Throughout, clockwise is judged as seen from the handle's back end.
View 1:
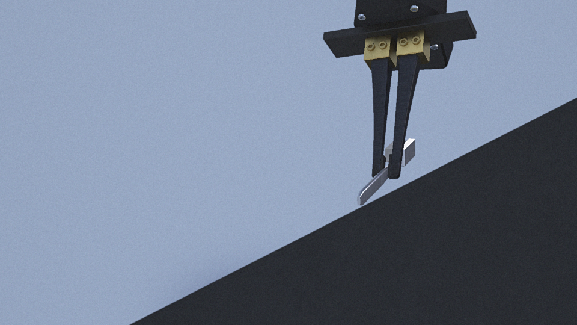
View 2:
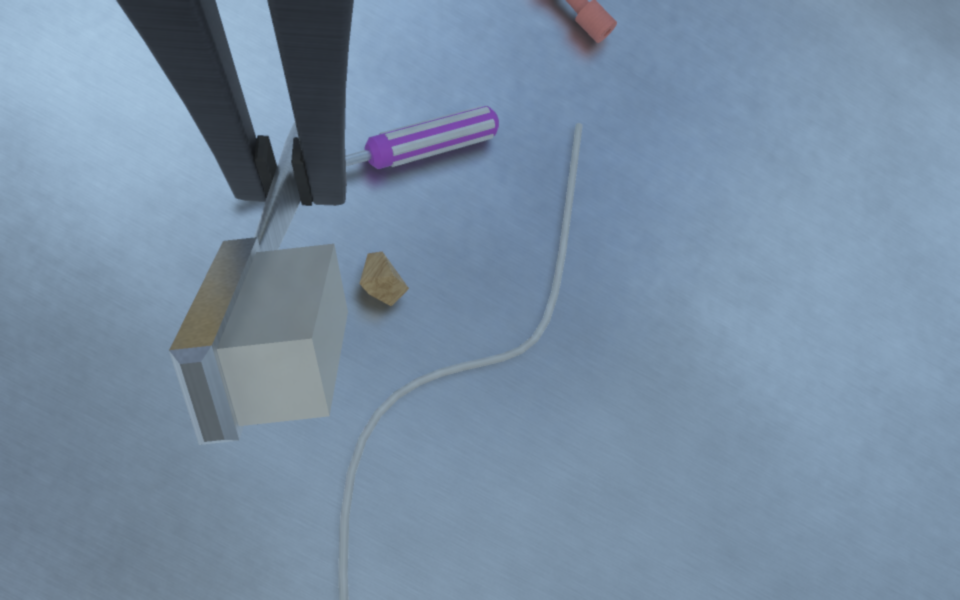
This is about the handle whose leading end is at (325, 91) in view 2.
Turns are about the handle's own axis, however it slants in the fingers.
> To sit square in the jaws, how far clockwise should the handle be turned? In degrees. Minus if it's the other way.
+10
